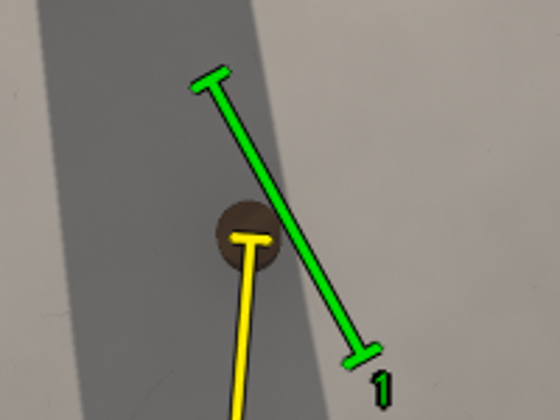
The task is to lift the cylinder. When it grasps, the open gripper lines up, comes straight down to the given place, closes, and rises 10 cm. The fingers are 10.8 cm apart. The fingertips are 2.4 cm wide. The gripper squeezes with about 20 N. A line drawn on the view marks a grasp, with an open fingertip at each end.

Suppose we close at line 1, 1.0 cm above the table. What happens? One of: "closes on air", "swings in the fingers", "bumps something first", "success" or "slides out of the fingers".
success
